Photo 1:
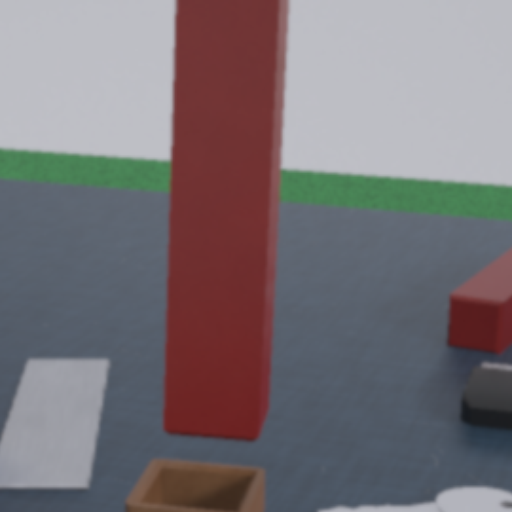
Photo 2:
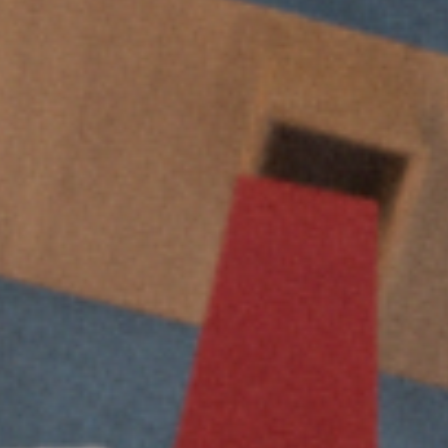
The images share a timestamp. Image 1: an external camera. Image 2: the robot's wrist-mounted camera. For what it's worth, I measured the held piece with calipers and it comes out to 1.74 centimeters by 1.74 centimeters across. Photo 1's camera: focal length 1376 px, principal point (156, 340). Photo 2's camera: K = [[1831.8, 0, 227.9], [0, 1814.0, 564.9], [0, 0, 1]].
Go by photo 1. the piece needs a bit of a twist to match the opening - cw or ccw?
cw
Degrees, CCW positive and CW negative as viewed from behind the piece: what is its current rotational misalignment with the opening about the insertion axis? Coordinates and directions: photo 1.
3°
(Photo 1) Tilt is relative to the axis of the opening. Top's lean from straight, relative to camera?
3° away from the camera.
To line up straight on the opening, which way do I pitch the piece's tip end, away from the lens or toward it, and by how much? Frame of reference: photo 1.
Away from the lens, 3°
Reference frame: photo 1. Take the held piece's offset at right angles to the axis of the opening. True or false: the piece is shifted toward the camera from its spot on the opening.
False
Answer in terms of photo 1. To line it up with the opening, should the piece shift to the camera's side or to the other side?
the camera's side
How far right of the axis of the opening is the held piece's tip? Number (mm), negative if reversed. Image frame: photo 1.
4
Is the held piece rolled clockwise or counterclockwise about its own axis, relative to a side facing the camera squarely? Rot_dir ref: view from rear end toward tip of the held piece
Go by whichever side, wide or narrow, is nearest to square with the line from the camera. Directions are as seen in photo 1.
Clockwise
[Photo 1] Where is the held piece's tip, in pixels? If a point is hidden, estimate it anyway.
(217, 425)
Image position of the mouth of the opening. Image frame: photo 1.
(197, 486)
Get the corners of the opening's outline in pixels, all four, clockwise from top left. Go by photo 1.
(161, 463), (252, 471), (235, 510), (138, 500)
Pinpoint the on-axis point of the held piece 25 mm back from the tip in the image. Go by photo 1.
(222, 294)
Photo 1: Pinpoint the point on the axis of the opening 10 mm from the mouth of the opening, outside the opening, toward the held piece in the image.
(197, 436)
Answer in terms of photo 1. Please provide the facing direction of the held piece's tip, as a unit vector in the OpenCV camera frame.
[-0.03, 0.96, 0.26]
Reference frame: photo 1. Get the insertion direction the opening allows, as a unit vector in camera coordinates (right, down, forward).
[0.00, 0.95, 0.31]
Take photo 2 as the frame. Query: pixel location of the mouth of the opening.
(324, 208)
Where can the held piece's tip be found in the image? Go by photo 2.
(293, 251)
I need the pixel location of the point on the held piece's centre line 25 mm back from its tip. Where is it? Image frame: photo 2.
(284, 323)
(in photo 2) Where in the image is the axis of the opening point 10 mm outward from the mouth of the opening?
(324, 229)
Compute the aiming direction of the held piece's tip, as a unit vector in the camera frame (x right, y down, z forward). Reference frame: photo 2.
[0.07, -0.48, 0.87]
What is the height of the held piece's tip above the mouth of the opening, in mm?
11
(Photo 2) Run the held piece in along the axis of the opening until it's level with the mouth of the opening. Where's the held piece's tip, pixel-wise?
(294, 227)
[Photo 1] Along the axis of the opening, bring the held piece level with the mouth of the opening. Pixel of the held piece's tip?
(216, 480)
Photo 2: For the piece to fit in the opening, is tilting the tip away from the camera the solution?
Yes
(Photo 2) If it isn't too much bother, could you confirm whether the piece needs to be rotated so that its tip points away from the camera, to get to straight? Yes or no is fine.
Yes
